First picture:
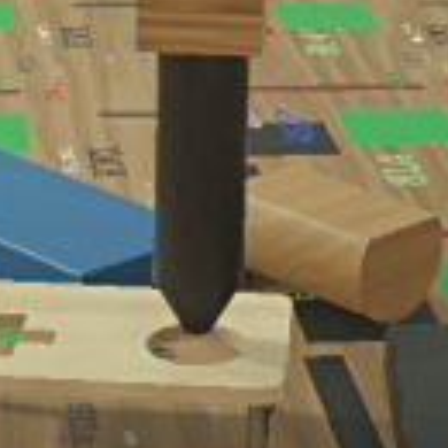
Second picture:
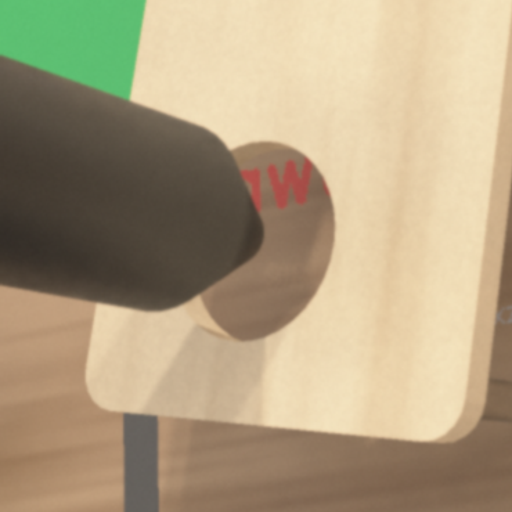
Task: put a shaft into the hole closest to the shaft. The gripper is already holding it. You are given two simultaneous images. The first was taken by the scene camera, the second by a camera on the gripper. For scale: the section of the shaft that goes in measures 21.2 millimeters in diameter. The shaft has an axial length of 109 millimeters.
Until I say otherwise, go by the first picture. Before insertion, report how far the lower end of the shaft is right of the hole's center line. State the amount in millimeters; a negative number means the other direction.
+0.1
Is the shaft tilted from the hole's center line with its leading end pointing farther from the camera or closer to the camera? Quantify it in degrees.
closer, 0.4°
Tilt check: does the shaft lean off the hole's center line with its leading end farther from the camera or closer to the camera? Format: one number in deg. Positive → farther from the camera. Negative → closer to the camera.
-0.4
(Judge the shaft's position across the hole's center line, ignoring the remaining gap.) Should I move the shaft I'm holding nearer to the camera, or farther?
I should move it nearer.
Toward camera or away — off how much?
1.2 mm away from the camera.
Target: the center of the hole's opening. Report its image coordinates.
(196, 344)
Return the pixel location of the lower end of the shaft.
(197, 329)
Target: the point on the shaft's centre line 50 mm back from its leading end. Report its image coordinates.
(202, 128)
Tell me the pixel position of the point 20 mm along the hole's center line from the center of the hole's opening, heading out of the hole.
(198, 265)
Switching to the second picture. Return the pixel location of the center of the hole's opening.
(250, 240)
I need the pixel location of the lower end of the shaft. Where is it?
(241, 236)
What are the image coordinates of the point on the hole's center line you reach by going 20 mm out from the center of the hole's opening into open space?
(126, 208)
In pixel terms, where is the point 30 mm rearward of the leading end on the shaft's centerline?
(39, 182)
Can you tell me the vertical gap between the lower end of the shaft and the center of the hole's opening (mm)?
3.2 mm
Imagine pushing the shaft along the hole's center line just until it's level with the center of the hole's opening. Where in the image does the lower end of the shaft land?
(259, 240)
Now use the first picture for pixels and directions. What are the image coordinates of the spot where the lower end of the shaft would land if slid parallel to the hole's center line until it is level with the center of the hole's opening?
(197, 341)
